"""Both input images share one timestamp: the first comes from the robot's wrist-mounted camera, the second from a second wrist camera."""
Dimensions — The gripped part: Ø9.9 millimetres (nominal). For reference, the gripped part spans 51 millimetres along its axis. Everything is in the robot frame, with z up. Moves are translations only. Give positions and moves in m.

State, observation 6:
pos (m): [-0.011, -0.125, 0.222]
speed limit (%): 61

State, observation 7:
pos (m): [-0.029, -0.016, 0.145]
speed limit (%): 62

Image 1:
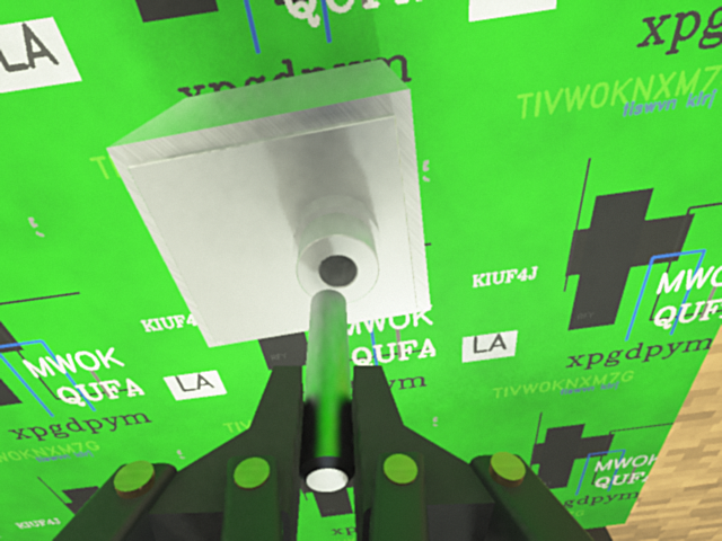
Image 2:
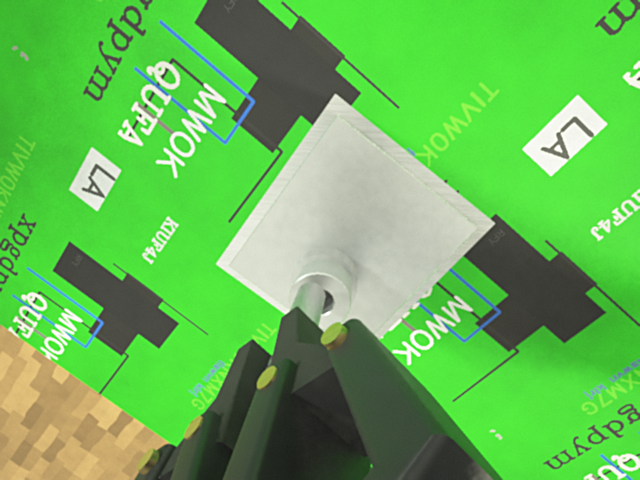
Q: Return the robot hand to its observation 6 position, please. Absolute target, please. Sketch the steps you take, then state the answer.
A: Now at [-0.029, -0.016, 0.145]
Move by [0.018, -0.109, 0.077]
x: -0.029 + 0.018 = -0.011
y: -0.016 - 0.109 = -0.125
z: 0.145 + 0.077 = 0.222
=> [-0.011, -0.125, 0.222]
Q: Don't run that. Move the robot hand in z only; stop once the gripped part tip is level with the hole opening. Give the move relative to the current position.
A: [0.000, 0.000, -0.005]
